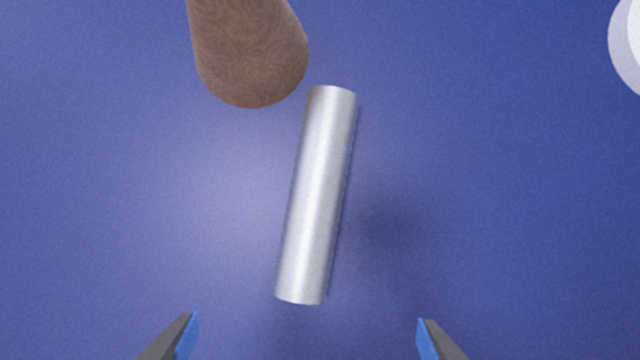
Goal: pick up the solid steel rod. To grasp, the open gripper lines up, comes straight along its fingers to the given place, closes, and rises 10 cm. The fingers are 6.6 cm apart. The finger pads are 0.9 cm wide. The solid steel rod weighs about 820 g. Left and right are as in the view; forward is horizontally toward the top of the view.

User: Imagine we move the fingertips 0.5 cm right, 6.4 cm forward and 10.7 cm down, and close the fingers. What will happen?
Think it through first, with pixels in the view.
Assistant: Open fingertips: [261, 158] and [375, 162]
Their height above the table: 2.9 cm
Way in: clear.
The fingers overlap it by 0.5 cm from their tips.
They meet a corner or a slope.
That's too steep for friction to hold.
Answer: It slips out of the fingers as they lift.

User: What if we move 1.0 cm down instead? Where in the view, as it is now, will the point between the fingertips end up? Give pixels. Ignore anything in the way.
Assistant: [308, 317]

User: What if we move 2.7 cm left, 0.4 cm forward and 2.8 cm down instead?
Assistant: [236, 294]

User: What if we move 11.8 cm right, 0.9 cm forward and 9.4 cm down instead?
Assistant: [528, 260]
